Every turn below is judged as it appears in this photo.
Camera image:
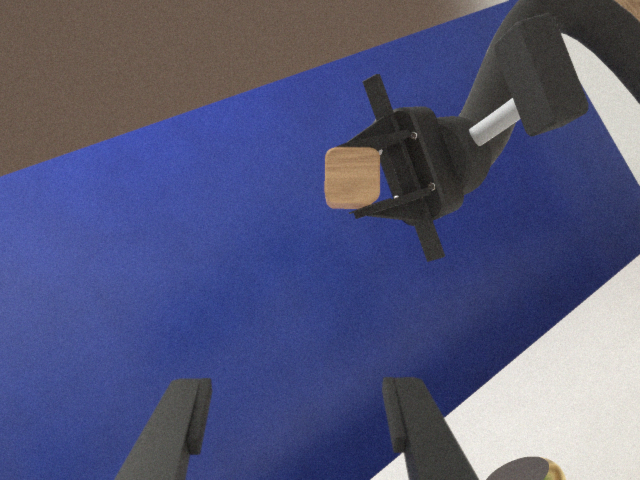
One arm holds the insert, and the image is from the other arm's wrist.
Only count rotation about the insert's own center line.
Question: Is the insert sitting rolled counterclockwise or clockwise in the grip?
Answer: Clockwise

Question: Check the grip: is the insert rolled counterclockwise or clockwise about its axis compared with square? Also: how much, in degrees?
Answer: Clockwise, 20.3°
